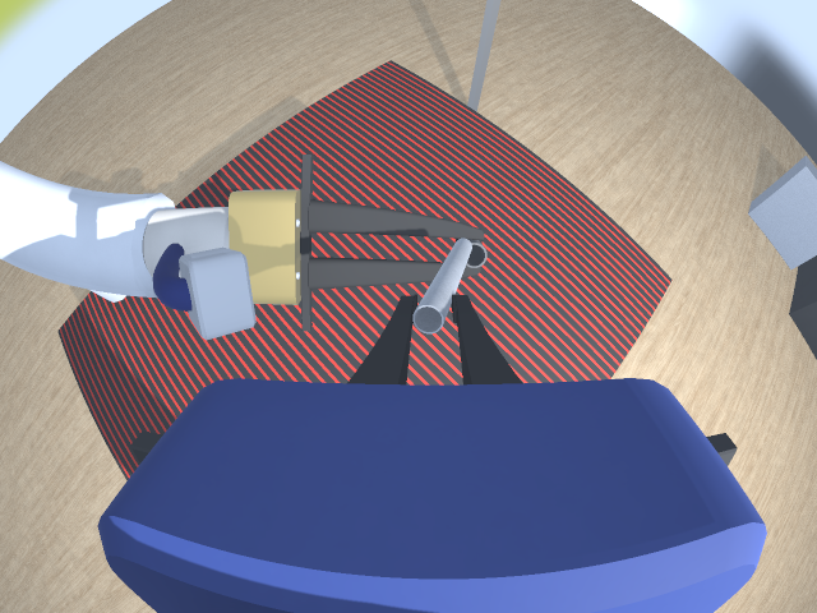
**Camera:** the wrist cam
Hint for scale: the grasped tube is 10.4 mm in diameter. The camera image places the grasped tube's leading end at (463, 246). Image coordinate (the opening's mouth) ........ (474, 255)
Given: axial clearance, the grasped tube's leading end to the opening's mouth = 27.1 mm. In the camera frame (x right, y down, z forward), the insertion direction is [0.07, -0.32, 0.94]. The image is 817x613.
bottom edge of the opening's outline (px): (473, 266)
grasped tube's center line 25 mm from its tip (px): (458, 257)
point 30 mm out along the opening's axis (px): (480, 265)
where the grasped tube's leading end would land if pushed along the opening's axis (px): (459, 240)
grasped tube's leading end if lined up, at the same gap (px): (479, 264)
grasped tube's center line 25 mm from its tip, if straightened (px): (467, 254)
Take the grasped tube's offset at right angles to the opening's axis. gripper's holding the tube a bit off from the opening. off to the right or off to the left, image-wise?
to the left
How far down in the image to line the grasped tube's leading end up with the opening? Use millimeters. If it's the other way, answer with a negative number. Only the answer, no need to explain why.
+10.0
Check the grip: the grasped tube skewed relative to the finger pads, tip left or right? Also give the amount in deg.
11° right
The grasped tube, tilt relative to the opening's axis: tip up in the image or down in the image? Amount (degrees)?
4° up
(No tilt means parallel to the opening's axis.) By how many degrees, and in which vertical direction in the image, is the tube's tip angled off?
4° up
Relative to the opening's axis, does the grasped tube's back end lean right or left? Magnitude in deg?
11° left
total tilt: 12°
